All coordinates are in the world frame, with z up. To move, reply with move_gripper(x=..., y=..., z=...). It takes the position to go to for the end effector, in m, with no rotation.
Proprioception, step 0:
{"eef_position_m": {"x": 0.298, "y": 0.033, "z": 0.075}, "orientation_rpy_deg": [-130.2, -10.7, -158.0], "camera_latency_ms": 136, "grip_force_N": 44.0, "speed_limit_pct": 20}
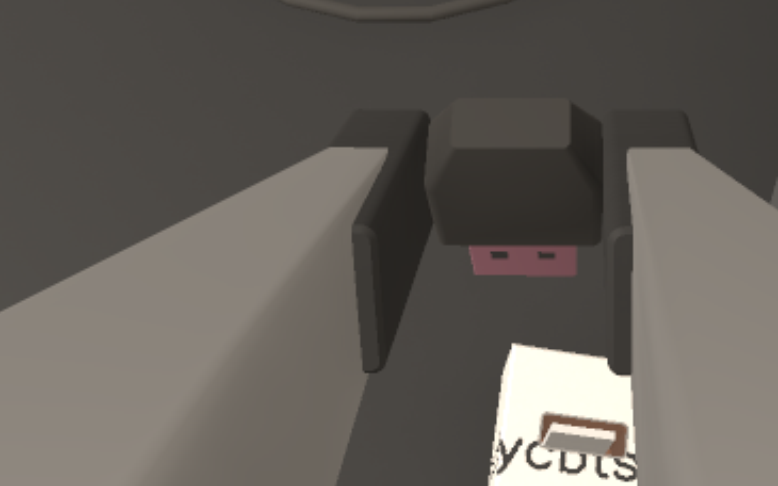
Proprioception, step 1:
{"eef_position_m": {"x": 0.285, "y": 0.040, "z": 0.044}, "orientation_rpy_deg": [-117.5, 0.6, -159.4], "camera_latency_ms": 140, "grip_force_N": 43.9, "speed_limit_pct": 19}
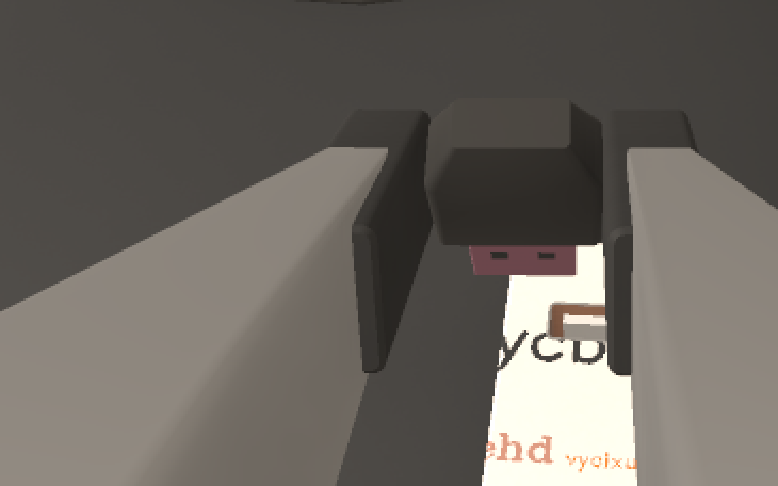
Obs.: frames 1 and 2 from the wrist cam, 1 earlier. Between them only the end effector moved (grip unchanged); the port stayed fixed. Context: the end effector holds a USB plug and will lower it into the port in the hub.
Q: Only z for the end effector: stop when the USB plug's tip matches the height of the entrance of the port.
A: move_gripper(x=0.285, y=0.040, z=0.032)
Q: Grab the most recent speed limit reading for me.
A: 19%
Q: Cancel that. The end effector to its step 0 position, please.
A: move_gripper(x=0.298, y=0.033, z=0.075)
